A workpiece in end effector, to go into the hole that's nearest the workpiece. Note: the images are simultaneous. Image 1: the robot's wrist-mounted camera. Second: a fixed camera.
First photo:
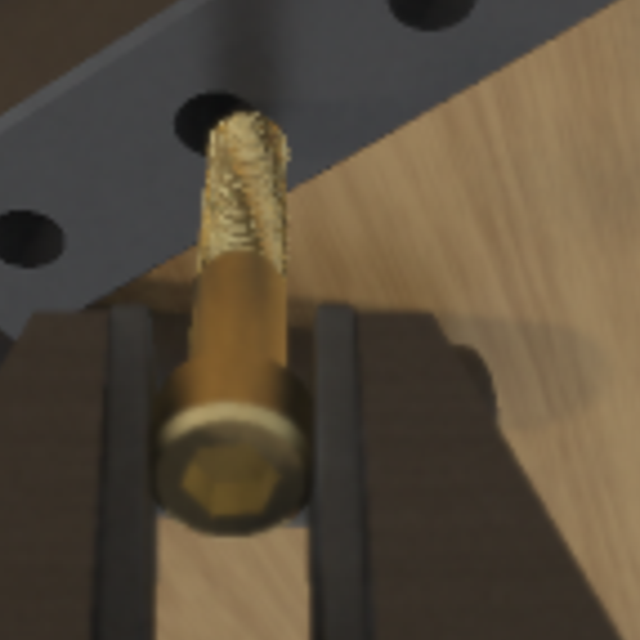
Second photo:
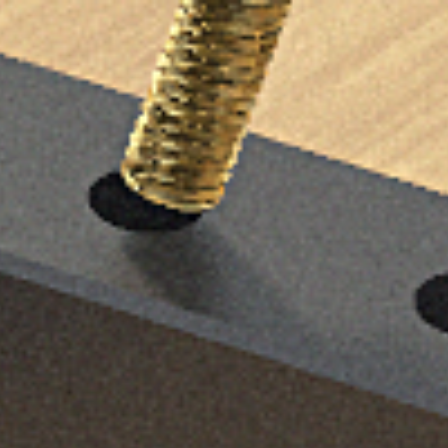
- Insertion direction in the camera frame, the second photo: [-0.08, 0.73, 0.67]
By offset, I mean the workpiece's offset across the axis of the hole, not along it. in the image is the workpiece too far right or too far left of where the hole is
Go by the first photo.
too far right
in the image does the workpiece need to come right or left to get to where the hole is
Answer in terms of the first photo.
left
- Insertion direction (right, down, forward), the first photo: [0.01, -0.60, 0.80]
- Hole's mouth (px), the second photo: (146, 200)
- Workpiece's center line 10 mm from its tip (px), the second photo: (226, 29)
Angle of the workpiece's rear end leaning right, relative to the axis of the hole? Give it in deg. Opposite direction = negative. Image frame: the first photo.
-1
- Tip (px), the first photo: (248, 146)
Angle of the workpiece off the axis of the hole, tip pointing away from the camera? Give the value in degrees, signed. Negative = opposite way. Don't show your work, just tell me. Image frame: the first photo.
15
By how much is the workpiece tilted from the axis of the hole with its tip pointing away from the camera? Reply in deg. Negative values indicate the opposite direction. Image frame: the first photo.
15
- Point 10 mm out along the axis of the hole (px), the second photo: (161, 50)
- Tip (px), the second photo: (169, 187)
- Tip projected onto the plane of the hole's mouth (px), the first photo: (248, 125)
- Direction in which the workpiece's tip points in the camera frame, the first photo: [0.03, -0.37, 0.93]
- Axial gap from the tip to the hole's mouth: 2.4 mm
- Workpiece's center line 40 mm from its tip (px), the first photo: (231, 461)
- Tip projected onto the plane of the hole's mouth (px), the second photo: (165, 223)
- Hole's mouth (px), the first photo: (216, 125)
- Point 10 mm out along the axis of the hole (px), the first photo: (214, 215)
